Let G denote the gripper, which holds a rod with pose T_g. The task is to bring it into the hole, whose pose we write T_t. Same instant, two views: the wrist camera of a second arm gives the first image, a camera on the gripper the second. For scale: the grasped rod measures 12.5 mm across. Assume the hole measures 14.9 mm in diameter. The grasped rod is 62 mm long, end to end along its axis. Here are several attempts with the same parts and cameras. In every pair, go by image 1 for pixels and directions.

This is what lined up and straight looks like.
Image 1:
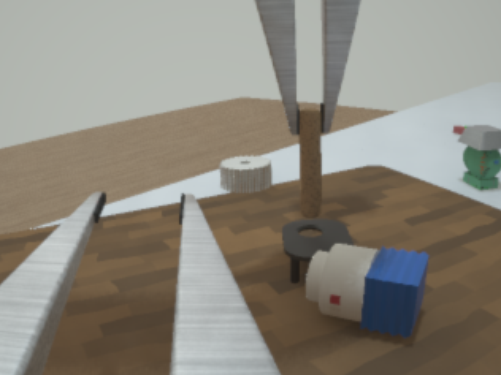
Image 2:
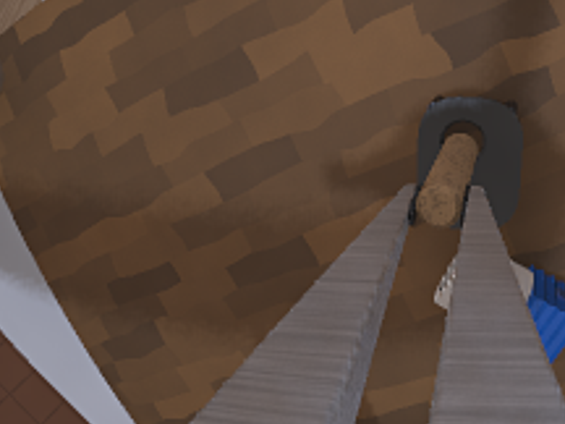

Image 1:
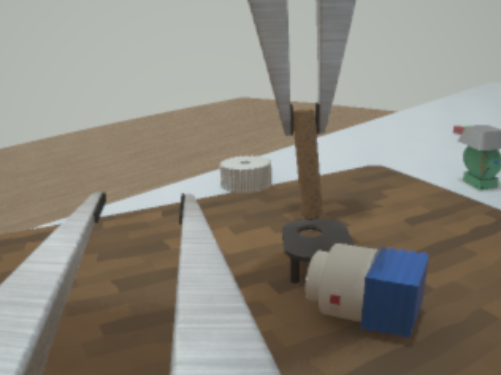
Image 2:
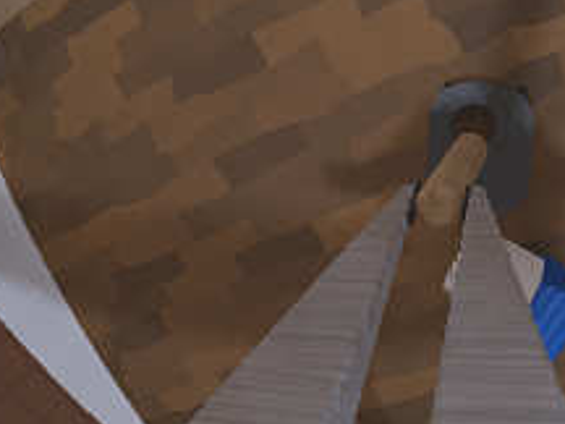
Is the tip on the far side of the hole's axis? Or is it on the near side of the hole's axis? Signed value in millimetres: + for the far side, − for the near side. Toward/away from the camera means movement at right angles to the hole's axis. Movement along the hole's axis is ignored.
-5.2
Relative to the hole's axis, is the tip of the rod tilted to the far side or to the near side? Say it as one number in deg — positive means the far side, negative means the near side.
1
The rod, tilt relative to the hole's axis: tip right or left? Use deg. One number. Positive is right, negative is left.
4
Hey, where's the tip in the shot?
(311, 216)
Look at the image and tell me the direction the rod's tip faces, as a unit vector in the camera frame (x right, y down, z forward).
[0.14, 0.95, 0.28]
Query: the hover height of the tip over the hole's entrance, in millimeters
11.3 mm
